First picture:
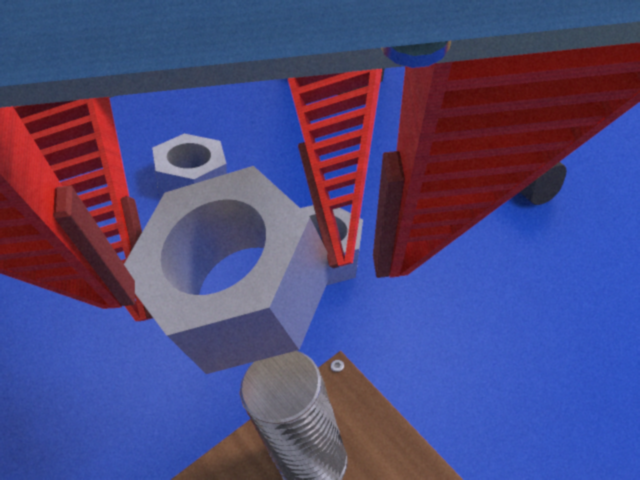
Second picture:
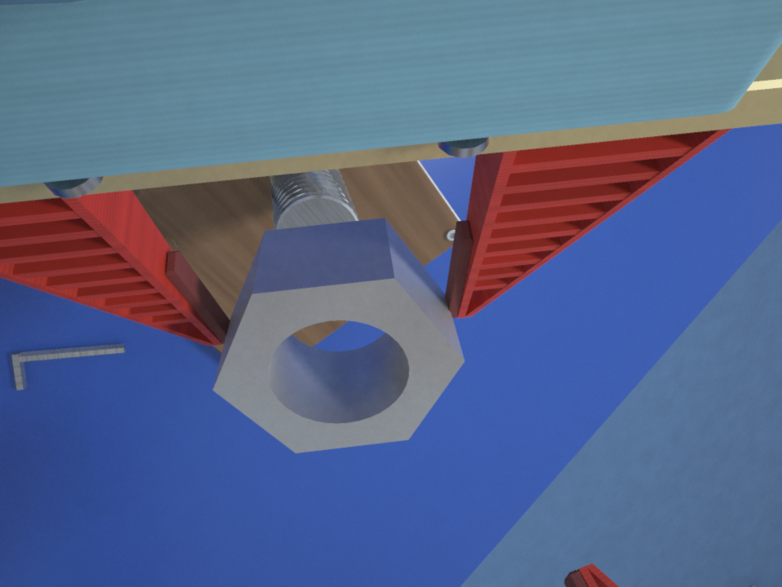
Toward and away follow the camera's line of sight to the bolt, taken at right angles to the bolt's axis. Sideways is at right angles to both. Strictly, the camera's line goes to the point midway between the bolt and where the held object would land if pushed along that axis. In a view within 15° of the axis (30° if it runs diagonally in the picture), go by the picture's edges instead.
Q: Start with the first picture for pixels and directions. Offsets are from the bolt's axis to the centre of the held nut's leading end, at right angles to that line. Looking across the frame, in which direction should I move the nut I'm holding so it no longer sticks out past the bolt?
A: To the left.

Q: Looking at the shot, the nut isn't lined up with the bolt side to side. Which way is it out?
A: Right

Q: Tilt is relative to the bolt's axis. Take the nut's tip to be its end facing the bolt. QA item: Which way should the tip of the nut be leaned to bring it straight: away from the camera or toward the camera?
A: The tip should be leaned 2° toward the camera.

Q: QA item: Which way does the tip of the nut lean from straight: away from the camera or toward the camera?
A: The tip leans 2° away from the camera.

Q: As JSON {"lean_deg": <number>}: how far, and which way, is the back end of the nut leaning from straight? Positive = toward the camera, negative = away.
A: {"lean_deg": 2}

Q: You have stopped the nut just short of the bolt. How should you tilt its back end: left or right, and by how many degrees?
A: Right, 8°

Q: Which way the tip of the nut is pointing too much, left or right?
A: It points too much to the right.

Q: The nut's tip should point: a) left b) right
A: a

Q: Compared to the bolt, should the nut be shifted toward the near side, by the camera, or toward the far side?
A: Toward the near side, 3.0 mm.

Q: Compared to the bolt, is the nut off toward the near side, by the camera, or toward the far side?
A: Toward the far side, 3.0 mm.

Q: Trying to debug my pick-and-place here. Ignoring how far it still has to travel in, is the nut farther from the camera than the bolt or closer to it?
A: Farther
